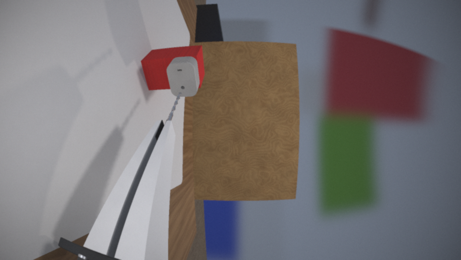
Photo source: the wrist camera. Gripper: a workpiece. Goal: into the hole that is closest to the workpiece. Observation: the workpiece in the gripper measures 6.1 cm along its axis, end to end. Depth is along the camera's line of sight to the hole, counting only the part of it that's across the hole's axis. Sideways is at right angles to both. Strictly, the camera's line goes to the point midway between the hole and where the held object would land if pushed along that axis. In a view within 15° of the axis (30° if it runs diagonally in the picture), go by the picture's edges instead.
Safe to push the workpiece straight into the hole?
Yes. It's lined up and straight, so push it straight in.
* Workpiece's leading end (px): (180, 92)
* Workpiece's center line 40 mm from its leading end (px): (169, 119)
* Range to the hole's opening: 19.8 cm
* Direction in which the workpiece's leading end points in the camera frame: [0.03, -0.69, 0.73]
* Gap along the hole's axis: 10 mm
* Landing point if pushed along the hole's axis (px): (182, 87)
